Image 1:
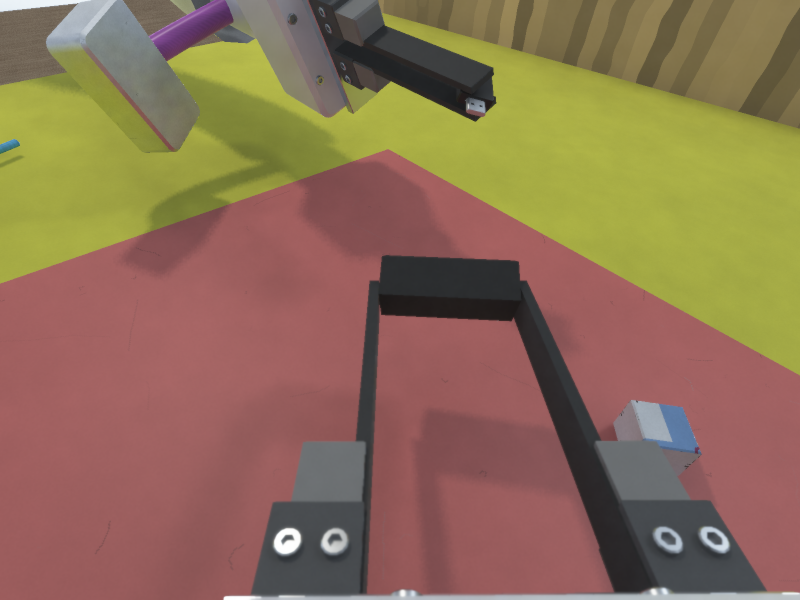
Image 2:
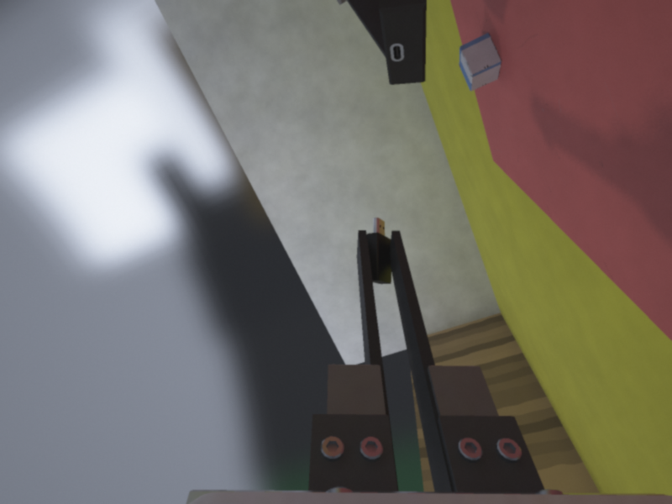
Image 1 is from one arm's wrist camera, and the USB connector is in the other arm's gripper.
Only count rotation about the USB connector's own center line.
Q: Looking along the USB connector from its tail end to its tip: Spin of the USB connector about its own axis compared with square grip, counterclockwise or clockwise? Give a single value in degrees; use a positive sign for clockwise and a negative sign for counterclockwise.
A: -29

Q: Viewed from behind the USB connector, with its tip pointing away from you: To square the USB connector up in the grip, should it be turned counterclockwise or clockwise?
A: Clockwise

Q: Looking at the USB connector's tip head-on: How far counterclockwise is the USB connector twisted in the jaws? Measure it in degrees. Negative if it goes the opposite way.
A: -29
